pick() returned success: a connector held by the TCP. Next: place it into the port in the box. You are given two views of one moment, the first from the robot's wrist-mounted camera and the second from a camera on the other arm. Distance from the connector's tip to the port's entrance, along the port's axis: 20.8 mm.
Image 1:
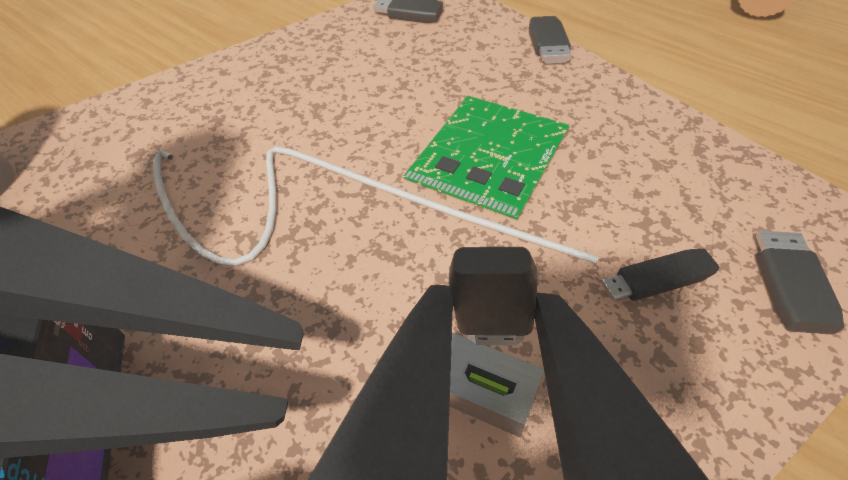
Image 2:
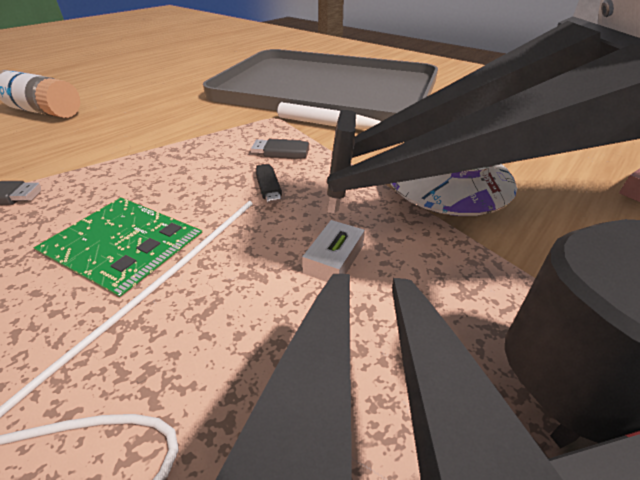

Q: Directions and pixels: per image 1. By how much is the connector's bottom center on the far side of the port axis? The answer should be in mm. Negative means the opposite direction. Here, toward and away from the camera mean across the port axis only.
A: 2.5
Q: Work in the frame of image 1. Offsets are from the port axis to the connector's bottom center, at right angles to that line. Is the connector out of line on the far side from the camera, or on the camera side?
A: On the far side from the camera, 2.5 mm.
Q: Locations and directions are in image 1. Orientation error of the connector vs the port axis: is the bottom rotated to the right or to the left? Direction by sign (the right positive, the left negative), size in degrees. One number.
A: 4.8
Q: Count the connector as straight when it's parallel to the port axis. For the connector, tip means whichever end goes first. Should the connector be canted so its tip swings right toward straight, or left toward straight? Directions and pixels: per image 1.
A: Left
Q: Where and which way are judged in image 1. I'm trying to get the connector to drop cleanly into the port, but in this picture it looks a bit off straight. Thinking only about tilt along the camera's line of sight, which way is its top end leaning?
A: Toward the camera
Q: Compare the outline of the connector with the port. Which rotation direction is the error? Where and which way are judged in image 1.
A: Counterclockwise
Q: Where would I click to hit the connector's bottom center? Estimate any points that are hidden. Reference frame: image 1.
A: (496, 337)
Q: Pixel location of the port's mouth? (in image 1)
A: (489, 381)
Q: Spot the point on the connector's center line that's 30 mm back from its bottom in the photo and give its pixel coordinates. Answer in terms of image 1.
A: (492, 278)
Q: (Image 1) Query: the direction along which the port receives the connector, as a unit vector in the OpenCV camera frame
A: [0.03, 0.63, 0.77]
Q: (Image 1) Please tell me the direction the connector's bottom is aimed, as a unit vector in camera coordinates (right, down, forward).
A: [0.14, 0.55, 0.82]
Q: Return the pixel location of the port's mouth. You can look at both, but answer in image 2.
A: (338, 241)
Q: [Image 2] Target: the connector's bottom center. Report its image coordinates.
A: (334, 202)
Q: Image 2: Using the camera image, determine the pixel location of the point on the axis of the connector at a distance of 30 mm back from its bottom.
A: (344, 139)
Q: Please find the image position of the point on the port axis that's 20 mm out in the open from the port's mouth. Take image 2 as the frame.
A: (340, 204)
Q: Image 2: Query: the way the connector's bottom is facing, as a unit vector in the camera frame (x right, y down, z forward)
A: [-0.09, 0.69, 0.72]
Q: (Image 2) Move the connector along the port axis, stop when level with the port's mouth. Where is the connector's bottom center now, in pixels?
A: (333, 240)
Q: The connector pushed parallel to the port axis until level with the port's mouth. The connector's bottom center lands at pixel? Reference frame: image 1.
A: (490, 372)
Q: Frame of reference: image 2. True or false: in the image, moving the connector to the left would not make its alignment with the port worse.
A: False
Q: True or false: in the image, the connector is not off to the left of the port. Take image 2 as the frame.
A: False
